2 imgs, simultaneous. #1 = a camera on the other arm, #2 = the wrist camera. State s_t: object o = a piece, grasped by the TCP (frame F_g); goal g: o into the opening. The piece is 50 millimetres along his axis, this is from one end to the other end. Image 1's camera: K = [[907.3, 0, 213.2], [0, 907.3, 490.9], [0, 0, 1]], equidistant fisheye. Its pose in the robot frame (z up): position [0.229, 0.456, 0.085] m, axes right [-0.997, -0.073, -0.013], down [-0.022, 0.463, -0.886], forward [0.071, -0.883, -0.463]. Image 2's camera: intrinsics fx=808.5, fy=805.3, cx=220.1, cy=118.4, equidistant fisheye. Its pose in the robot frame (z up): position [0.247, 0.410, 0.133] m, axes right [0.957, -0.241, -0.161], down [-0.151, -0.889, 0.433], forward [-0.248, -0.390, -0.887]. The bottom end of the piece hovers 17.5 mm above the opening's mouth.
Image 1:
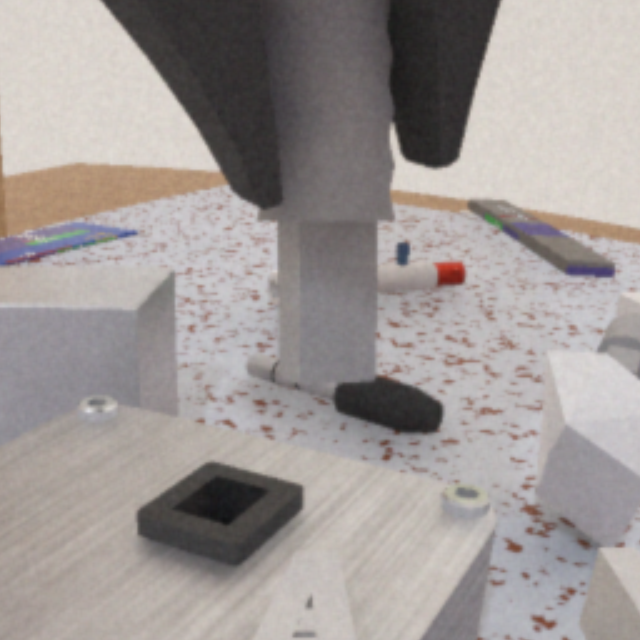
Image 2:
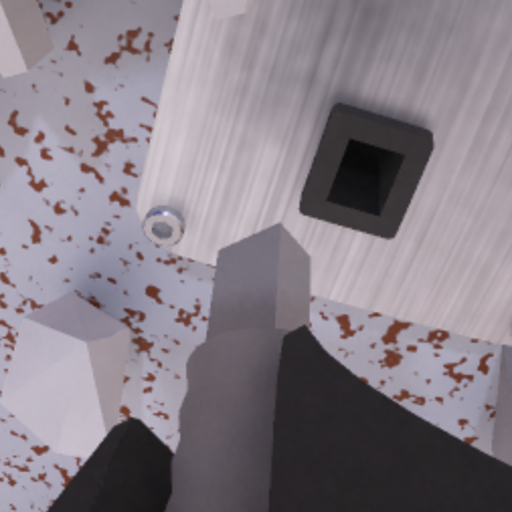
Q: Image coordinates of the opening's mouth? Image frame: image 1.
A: [222, 499]
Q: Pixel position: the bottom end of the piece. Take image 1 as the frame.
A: [326, 378]
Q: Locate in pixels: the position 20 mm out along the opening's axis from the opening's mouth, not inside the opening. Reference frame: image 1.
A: [220, 354]
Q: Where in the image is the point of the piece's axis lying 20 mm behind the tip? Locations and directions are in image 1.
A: [326, 213]
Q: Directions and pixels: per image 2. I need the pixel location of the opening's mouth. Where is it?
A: [365, 178]
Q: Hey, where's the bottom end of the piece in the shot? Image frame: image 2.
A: [264, 251]
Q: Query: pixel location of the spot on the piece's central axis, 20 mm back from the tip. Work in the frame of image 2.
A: [254, 373]
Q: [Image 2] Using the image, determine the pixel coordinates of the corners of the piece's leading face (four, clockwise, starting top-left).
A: [220, 248], [280, 222], [308, 254], [250, 279]
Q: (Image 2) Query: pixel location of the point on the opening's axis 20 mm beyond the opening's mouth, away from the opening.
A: [363, 256]
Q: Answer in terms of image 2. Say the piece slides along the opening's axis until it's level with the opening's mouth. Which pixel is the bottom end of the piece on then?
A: [278, 185]
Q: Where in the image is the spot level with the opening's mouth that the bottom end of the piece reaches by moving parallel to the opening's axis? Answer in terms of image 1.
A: [321, 505]
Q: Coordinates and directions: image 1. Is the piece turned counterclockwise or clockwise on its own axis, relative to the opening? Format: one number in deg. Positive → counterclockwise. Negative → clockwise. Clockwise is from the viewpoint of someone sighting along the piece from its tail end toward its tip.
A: -41
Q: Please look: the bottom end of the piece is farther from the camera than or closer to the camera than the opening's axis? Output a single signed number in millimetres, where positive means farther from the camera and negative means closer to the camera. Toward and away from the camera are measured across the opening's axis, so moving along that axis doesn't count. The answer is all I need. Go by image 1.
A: -1.1
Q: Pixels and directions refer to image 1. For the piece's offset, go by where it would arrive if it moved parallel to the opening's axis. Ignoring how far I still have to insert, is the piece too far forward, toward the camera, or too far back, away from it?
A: It's too far forward.
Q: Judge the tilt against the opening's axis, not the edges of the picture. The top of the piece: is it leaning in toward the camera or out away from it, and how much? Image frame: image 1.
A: Out away from the camera, 10 degrees
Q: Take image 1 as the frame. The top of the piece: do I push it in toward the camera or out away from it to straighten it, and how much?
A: In toward the camera, 10 degrees
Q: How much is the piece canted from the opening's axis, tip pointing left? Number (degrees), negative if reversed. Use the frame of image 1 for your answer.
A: -1
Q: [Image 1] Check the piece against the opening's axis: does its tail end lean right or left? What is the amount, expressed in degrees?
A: 1 degree left
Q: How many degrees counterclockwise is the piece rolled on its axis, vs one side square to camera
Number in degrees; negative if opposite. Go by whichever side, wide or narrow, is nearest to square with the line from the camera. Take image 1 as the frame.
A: 23
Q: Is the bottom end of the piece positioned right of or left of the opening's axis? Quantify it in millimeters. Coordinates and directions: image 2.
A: 12.8 mm left
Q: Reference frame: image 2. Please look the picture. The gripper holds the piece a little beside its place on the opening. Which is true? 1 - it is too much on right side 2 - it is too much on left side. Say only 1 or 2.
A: 2
